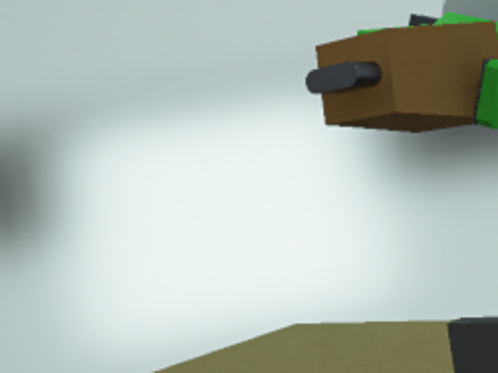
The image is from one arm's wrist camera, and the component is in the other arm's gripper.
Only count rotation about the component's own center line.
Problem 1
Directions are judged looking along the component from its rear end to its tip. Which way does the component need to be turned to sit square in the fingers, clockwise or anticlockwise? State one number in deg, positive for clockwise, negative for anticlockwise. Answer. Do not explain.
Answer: -21
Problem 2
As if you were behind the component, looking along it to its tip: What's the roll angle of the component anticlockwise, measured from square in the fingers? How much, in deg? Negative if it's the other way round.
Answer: -21
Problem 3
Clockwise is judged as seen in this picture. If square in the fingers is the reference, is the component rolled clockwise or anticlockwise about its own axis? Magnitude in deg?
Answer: anticlockwise, 21°
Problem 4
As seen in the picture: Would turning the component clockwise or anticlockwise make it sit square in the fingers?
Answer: clockwise
